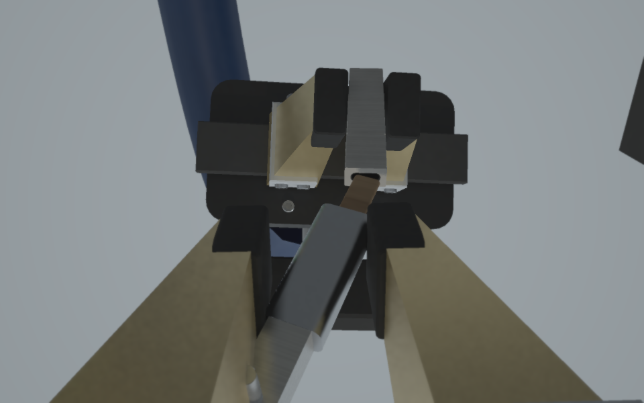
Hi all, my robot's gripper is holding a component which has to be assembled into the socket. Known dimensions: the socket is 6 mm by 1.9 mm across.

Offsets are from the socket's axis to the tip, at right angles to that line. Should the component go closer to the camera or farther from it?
Farther
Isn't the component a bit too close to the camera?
Yes
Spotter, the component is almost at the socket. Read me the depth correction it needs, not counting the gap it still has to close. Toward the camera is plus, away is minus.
-2 mm
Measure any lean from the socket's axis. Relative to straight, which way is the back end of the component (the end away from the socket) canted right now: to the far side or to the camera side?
Far side
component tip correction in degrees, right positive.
-19
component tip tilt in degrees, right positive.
19
